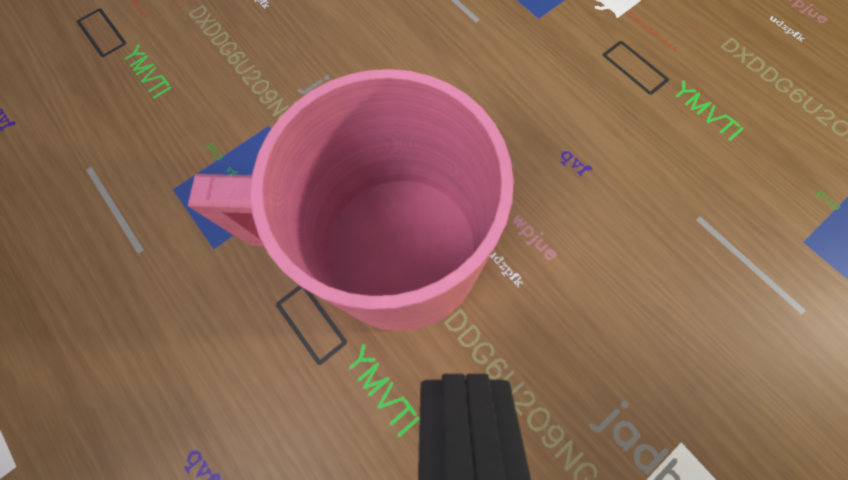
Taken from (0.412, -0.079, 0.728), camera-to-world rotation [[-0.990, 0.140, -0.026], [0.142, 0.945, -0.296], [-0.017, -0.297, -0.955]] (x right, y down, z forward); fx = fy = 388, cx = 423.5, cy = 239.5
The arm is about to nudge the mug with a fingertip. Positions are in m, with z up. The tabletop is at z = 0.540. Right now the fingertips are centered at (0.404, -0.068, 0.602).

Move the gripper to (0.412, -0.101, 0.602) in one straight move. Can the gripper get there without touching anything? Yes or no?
No
